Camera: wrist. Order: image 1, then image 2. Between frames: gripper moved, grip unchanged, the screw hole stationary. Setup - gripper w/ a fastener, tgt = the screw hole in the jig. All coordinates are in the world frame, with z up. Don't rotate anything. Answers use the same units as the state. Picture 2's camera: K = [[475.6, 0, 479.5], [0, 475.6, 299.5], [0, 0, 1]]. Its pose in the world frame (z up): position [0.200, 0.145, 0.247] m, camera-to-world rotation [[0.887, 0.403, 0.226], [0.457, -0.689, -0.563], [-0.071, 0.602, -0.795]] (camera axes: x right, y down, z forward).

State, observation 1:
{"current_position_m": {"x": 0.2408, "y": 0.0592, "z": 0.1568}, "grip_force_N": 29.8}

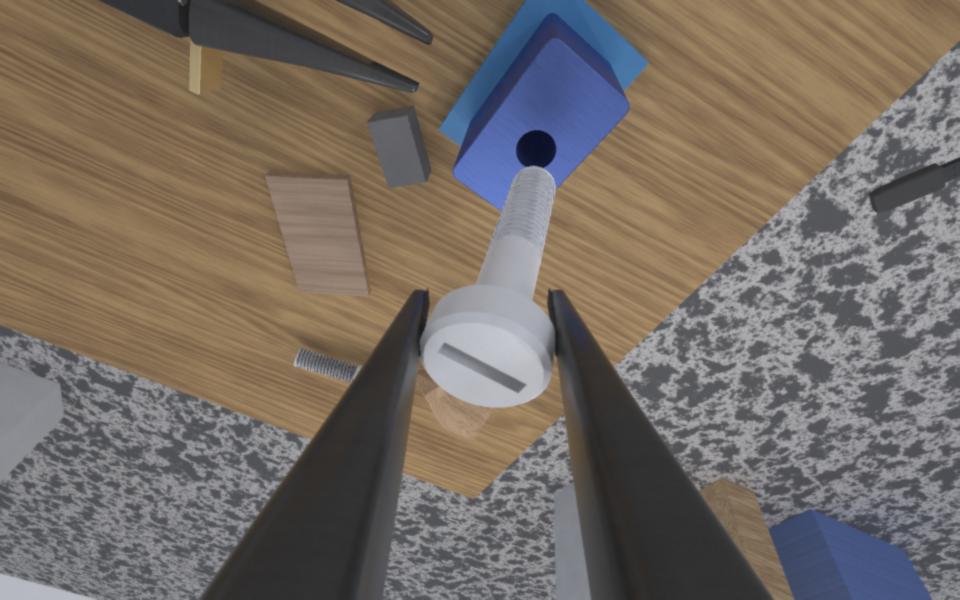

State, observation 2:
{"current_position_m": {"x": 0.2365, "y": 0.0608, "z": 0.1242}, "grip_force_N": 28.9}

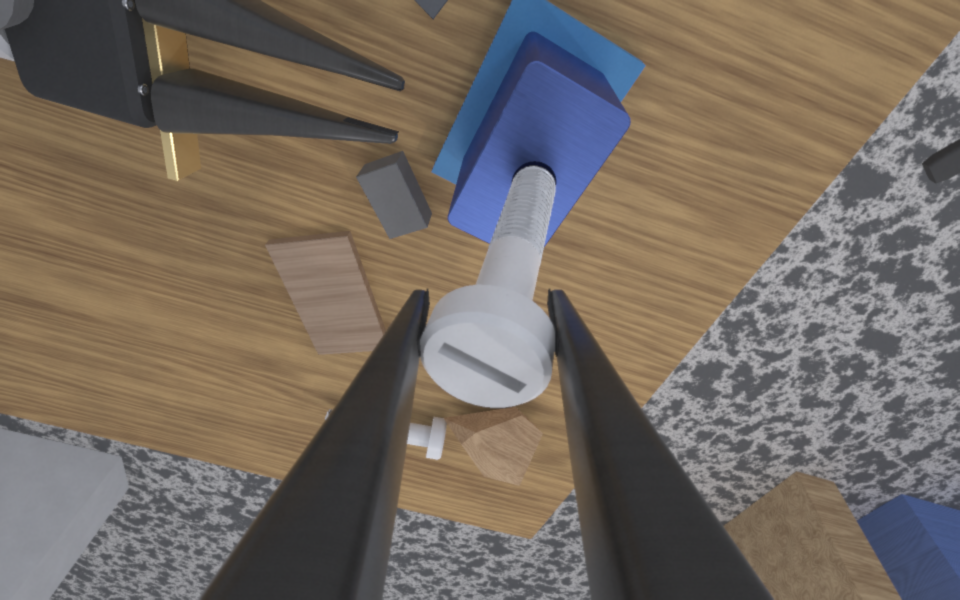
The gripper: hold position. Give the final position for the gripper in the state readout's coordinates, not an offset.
{"x": 0.2365, "y": 0.0608, "z": 0.1242}
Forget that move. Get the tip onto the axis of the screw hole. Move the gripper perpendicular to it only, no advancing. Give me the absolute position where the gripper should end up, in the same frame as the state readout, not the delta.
{"x": 0.2365, "y": 0.0609, "z": 0.1242}
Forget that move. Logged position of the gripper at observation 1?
{"x": 0.2408, "y": 0.0592, "z": 0.1568}
